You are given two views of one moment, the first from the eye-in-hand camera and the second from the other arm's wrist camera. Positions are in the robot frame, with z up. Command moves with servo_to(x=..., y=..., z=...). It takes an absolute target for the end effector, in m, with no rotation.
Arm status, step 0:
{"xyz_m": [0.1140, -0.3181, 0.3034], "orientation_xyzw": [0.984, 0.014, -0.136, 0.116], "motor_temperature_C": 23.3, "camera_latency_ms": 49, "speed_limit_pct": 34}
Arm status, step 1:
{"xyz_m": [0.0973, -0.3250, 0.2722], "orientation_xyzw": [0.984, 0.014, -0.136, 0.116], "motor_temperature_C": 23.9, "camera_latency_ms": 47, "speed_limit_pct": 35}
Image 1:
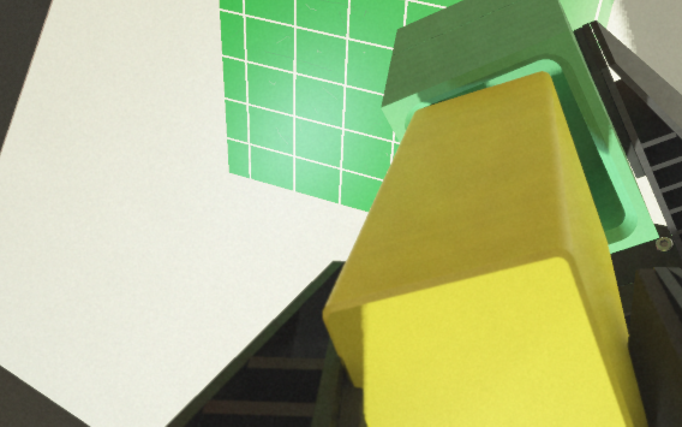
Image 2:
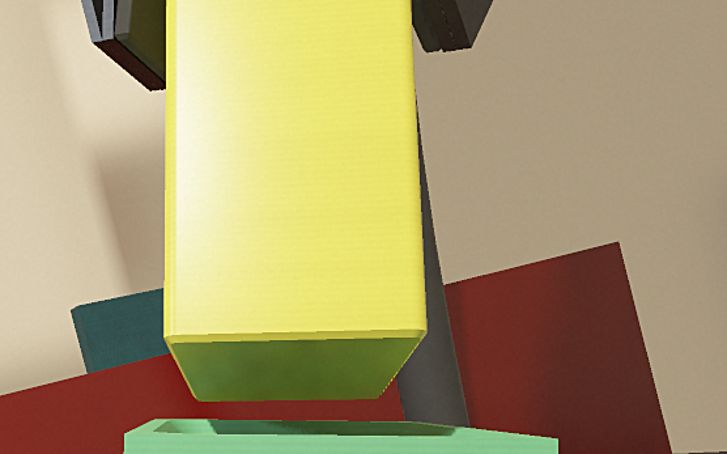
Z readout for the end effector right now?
0.2722
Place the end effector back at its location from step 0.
servo_to(x=0.1140, y=-0.3181, z=0.3034)
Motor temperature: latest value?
23.9 C
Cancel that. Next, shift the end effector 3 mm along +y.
servo_to(x=0.0973, y=-0.3220, z=0.2722)
